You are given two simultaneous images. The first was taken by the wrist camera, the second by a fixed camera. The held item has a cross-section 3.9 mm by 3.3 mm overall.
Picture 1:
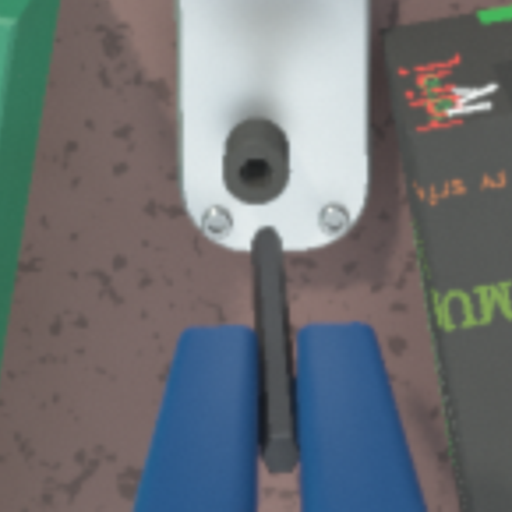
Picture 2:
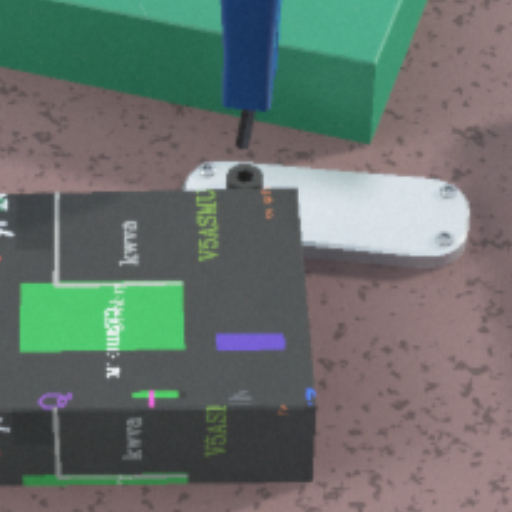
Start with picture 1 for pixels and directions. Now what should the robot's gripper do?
Swing the held item's tail end 2 deg left and 7 deg away from the camera, pivoting on its tip. Move the held item 1.4 mm left and 0.6 mm toward the camera. Then guide it straight in.
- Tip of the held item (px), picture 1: (266, 239)
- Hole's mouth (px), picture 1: (256, 174)
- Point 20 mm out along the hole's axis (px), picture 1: (253, 284)
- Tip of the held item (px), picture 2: (242, 145)
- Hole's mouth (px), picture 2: (244, 175)
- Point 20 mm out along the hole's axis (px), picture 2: (246, 117)
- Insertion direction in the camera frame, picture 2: [0.07, 0.71, 0.70]
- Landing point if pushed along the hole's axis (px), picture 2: (241, 178)
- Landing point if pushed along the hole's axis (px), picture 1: (266, 178)
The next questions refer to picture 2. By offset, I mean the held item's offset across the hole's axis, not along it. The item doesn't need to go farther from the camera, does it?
Yes, it does.
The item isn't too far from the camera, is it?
No, it isn't.
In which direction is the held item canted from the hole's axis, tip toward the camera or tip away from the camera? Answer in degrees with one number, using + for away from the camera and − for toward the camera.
+3
